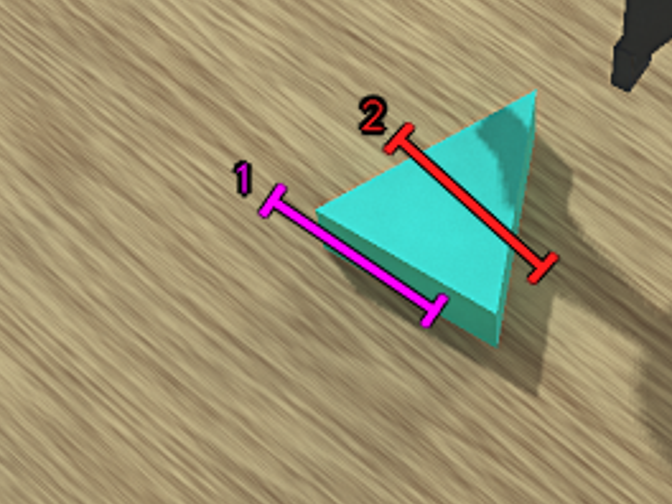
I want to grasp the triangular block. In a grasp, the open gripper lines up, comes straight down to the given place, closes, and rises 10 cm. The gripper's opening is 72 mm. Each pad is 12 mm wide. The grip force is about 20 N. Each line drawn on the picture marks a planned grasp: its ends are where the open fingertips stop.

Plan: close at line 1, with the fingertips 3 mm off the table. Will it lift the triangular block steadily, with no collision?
No
